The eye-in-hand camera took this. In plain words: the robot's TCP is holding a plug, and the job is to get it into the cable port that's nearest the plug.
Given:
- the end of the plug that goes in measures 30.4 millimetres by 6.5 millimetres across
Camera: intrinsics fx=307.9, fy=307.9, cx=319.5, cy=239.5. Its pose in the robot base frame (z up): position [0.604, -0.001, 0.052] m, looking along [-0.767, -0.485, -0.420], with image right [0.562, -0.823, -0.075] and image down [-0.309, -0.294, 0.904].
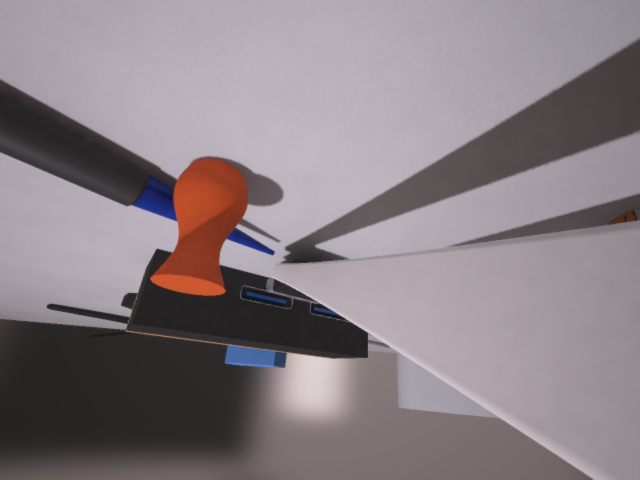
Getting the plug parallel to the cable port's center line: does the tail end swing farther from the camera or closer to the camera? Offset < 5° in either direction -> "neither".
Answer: neither
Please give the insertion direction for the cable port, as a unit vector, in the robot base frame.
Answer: [-1.00, 0.00, 0.00]
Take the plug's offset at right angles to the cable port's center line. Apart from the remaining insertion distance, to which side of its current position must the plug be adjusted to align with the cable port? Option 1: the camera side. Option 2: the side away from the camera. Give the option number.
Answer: 1
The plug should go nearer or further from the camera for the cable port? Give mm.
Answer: Nearer, 3 mm.
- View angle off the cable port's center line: 27°
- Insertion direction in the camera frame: [-0.56, 0.31, 0.77]
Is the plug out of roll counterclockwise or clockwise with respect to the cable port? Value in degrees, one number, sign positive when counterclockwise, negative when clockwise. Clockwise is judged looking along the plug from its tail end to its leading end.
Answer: -1
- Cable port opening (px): (267, 297)
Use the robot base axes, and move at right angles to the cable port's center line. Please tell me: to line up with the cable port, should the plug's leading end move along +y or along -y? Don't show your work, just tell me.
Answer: +y
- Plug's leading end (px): (293, 291)
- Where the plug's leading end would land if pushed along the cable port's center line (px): (273, 299)
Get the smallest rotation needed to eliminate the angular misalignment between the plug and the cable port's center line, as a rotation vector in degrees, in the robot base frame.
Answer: [0, 0, 0]
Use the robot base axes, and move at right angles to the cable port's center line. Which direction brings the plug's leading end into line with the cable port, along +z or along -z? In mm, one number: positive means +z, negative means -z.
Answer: 0
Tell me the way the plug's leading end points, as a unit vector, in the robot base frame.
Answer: [-1.00, 0.00, 0.00]
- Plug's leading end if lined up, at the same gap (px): (286, 290)
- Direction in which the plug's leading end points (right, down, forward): [-0.56, 0.31, 0.77]
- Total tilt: 0°
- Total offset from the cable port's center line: 4 mm
